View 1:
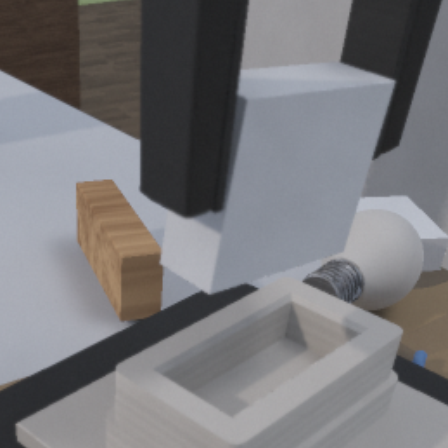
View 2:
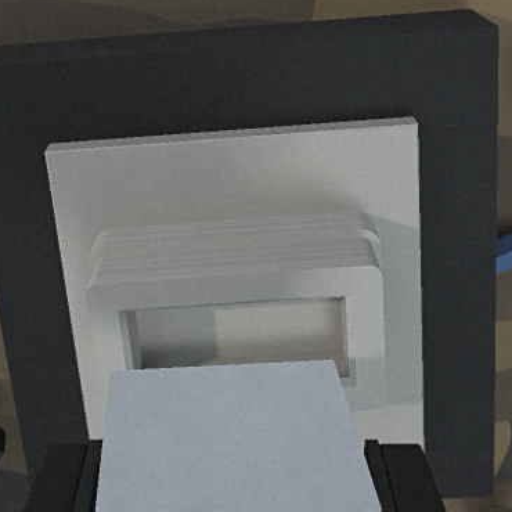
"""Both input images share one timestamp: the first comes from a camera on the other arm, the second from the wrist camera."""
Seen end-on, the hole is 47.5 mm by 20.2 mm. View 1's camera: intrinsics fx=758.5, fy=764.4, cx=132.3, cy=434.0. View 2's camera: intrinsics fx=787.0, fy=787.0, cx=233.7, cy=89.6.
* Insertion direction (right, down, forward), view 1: [-0.03, 0.77, 0.64]

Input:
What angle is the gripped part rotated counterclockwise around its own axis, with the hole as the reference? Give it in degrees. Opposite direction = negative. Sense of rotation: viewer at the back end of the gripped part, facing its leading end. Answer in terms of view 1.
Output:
-5

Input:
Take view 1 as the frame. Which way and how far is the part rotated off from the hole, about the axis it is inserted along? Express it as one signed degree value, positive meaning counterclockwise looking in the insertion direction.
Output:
-5°
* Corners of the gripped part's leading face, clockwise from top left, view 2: [110, 370], [333, 359], [330, 422], [113, 434]
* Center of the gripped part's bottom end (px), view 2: [223, 396]
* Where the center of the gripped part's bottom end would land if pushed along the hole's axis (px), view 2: [225, 332]
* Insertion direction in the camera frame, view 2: [0.01, -0.27, 0.96]
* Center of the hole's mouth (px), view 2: [238, 348]

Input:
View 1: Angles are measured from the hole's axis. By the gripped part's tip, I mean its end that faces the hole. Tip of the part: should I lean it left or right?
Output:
Right.

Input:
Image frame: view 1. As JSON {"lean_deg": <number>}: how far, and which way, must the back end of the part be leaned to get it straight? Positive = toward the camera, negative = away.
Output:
{"lean_deg": 3}

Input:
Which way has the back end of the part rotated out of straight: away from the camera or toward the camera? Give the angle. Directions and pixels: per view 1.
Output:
Away from the camera, 3°
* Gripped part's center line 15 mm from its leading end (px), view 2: [229, 455]
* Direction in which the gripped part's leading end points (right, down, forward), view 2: [-0.08, -0.30, 0.95]
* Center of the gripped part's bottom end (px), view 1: [255, 258]
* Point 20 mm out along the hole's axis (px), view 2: [238, 409]
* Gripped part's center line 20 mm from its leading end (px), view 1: [277, 162]
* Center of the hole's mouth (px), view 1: [265, 348]
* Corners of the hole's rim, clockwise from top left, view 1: [161, 369], [292, 296], [361, 328], [232, 412]
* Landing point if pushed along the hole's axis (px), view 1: [243, 344]

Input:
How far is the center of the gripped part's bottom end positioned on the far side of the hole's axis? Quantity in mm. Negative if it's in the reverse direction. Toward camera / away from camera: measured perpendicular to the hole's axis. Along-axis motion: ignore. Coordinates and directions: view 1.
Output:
0
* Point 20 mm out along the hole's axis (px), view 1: [278, 268]

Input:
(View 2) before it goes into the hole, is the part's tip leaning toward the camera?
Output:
yes

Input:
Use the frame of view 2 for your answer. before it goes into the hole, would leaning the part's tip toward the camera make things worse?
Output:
yes

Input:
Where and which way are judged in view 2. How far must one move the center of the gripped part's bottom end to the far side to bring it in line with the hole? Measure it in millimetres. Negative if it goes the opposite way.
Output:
4

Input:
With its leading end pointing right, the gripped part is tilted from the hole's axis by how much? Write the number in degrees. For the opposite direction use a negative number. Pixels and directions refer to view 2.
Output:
-5

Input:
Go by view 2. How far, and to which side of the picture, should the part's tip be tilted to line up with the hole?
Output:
5° to the right
